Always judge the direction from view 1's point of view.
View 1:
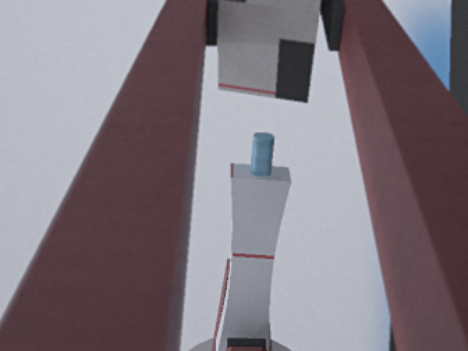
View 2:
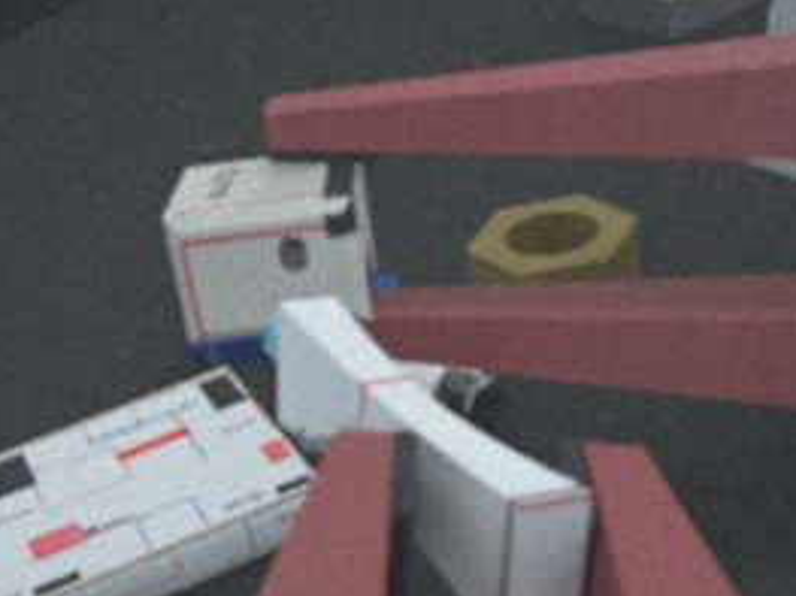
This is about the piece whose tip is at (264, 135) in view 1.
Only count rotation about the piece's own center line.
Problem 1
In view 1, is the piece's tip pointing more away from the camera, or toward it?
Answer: Toward
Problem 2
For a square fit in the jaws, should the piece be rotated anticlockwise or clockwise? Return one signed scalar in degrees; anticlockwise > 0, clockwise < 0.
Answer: 1
